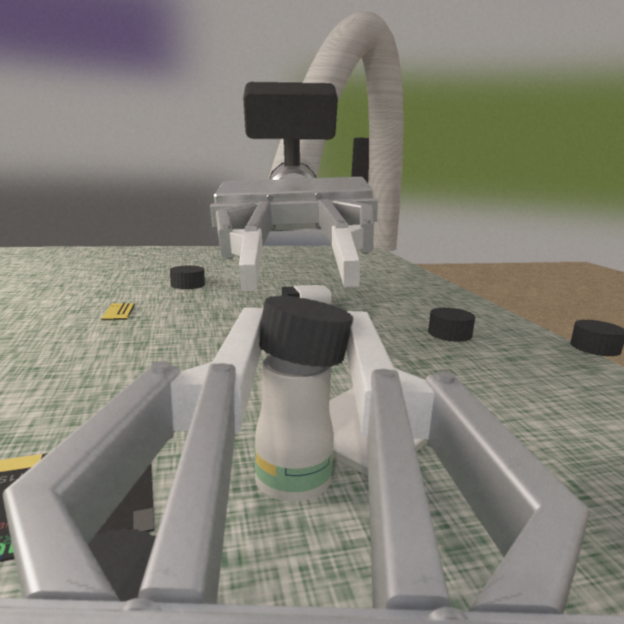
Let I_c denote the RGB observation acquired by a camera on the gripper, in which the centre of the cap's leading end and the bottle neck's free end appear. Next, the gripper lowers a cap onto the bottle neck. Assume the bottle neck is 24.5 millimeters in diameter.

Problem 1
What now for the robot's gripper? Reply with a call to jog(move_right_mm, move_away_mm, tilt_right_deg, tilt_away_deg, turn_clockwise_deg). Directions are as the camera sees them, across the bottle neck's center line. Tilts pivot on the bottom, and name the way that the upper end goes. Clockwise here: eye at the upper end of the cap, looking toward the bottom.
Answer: jog(-1.2, 1.0, -9, -5, 0)
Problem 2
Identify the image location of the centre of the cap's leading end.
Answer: (300, 349)
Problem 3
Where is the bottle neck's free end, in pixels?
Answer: (297, 362)
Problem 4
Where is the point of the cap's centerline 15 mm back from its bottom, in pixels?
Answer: (309, 308)
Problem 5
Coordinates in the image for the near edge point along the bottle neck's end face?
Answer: (296, 377)
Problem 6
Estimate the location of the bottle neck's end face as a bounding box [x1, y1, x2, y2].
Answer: [263, 350, 330, 377]
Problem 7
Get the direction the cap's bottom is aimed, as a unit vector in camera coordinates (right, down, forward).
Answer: [-0.20, 0.95, 0.22]
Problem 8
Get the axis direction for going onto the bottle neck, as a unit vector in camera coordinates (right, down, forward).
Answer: [-0.04, 0.95, 0.31]
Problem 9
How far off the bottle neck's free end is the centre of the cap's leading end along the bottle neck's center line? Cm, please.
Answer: 0.5 cm
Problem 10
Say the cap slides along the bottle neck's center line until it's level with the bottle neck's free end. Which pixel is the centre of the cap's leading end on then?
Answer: (300, 364)
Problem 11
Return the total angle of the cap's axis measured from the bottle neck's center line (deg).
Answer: 10°
